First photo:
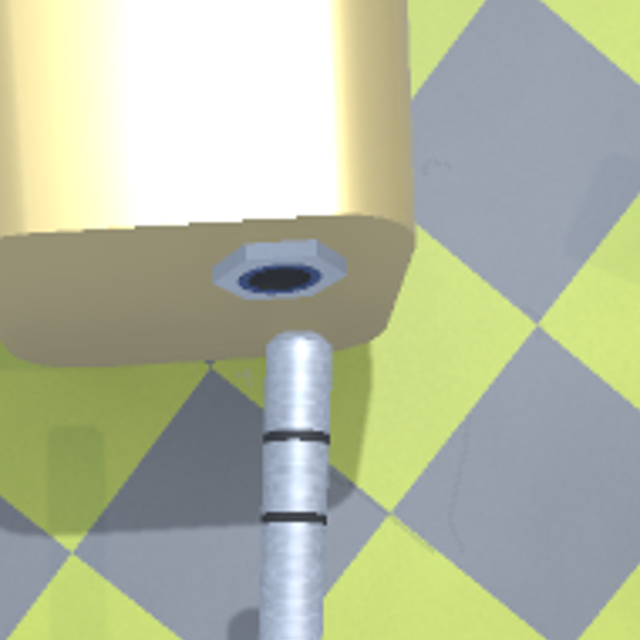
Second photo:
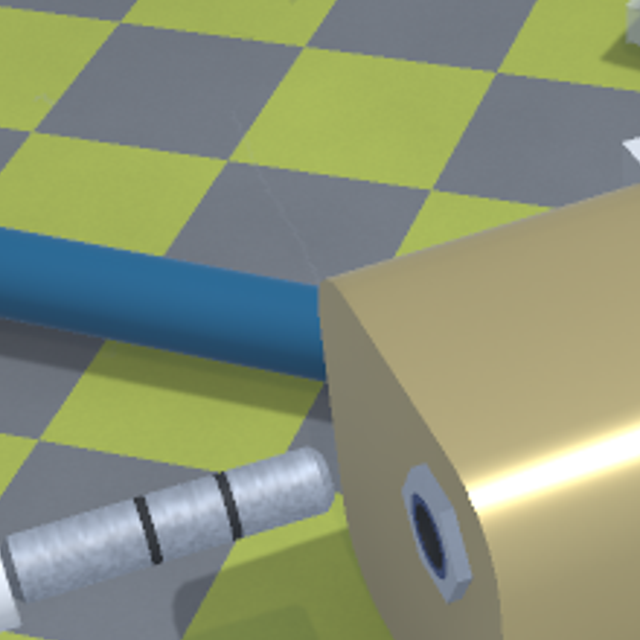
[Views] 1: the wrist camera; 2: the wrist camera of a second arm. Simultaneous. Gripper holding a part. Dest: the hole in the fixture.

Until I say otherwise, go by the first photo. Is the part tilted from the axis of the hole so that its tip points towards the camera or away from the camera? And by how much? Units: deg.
Towards, 2 deg

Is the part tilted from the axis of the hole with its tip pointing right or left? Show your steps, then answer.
Tip at x=299, y=337
20 mm back along its center line: x=293, y=551
If it were straight, that would be at x=309, y=550
The difference has a component of 16.3 px left
At about 10.24 px/mm, that's 16.3 / 10.24 = 1.6 mm
Its tail end leans asin(1.6 / 20) = 5° that way, so its tip points right
Answer: Right

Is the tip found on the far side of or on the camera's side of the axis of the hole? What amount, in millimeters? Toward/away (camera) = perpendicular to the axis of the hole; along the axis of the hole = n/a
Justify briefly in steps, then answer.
The first photo: tip at x=299, y=337, hole at x=279, y=279
The second photo: tip at x=327, y=476, hole at x=429, y=536
Let g be the gap along the axis, d the offset away from the first photo's camera, and s the offset to the right in the first photo
s ≈ 1.7 mm
In the first photo it looks 5.1 mm out along the axis: 0.95 g + 0.31 d = 5.1
In the second photo it looks -8.3 mm across the axis (down is positive): 0.73 d + 0.68 s = -8.3
Solving: g = 9.6 mm, d = -13.0 mm
Answer: Camera's side, 13.0 mm
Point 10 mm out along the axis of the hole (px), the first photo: x=284, y=377
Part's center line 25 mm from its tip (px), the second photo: x=61, y=556
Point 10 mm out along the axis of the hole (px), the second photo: x=333, y=569
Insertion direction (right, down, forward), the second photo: [0.90, -0.30, 0.31]
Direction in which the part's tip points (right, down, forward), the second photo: [0.93, -0.28, 0.23]
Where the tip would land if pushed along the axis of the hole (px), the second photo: x=423, y=444
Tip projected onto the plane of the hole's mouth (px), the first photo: x=294, y=231
